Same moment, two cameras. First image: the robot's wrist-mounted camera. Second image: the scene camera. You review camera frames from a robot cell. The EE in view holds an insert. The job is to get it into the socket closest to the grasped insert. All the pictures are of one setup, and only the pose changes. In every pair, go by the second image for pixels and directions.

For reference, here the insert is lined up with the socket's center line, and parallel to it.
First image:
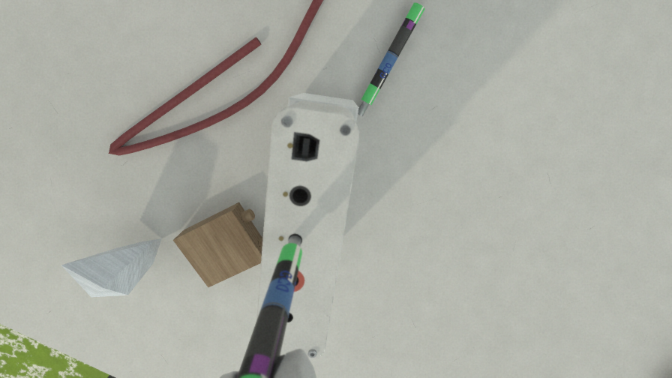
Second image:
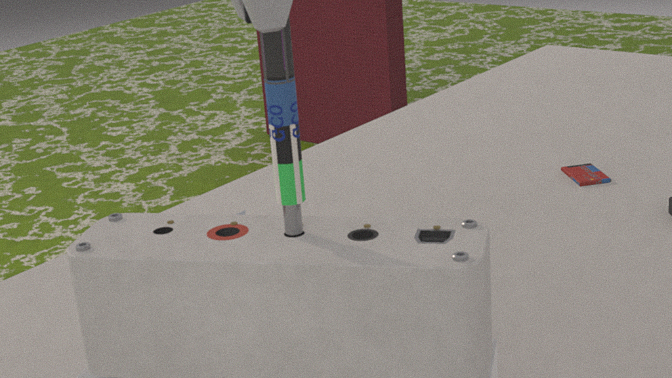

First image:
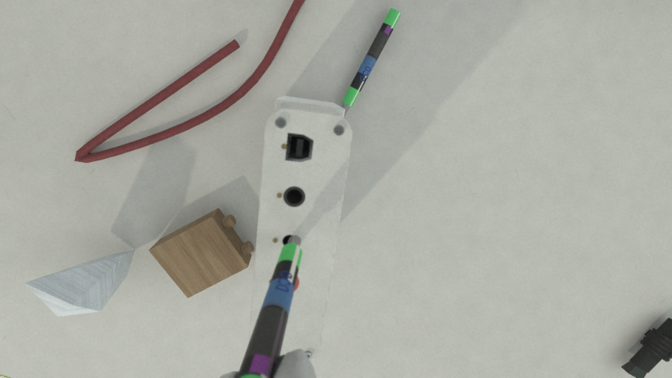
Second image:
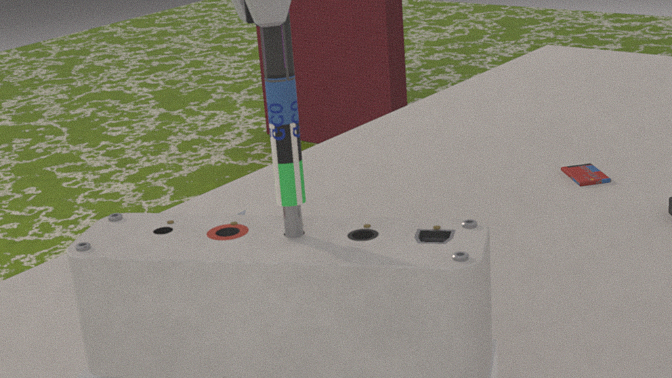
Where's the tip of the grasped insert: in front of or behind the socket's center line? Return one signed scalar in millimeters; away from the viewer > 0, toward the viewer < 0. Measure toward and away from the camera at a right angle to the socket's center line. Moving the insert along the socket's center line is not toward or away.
-2.3
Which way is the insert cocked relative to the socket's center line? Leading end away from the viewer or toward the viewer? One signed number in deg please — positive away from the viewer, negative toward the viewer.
-6
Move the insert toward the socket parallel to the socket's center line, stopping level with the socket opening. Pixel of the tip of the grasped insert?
[294, 236]
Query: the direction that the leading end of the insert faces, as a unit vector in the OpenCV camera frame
[0.08, 0.97, 0.25]

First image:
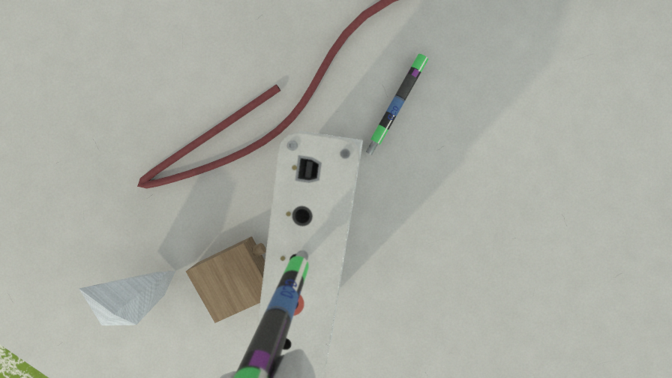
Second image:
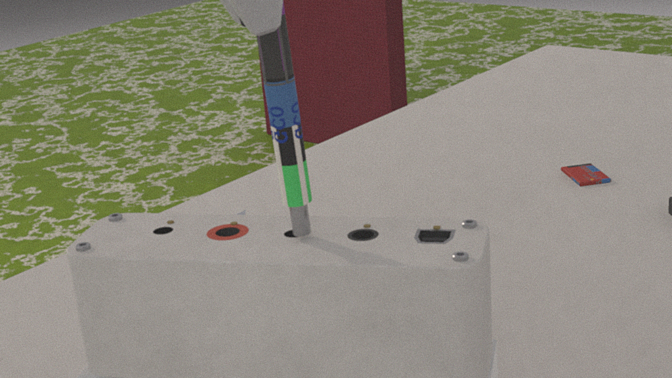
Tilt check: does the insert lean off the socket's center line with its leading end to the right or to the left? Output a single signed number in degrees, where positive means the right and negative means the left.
3
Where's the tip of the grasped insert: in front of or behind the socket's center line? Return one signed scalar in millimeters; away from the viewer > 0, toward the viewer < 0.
-3.2
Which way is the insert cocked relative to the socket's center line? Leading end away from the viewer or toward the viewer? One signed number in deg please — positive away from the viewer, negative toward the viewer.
1
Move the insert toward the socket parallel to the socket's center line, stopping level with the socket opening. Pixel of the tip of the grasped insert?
[302, 237]
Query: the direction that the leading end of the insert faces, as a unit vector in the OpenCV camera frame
[0.13, 0.92, 0.36]

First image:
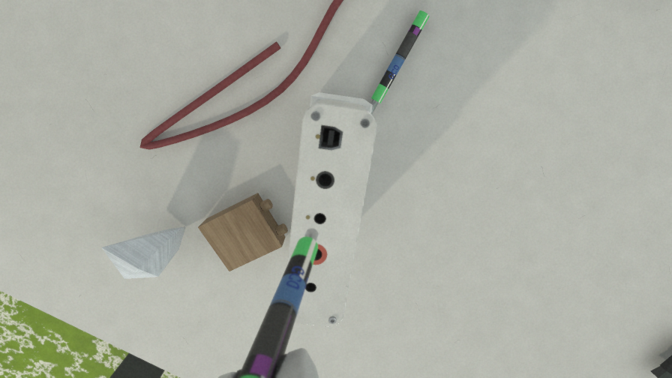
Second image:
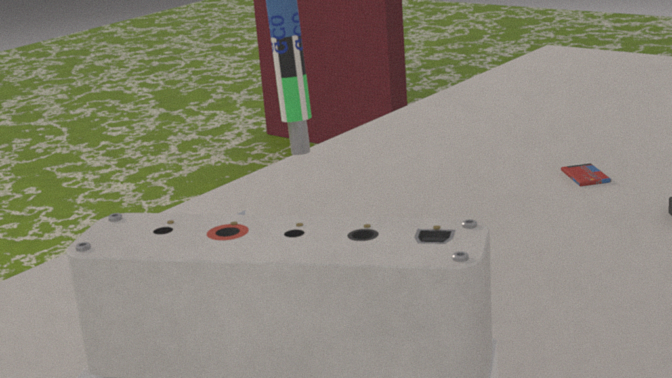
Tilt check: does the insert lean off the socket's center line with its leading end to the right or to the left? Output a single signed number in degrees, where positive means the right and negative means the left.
2
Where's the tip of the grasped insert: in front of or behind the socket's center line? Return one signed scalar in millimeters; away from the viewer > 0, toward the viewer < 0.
1.1
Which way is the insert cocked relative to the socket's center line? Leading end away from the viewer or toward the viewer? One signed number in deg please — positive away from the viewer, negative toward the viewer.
-7
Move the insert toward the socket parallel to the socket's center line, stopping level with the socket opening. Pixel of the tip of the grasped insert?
[308, 230]
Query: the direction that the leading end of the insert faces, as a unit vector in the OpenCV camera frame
[0.12, 0.96, 0.24]
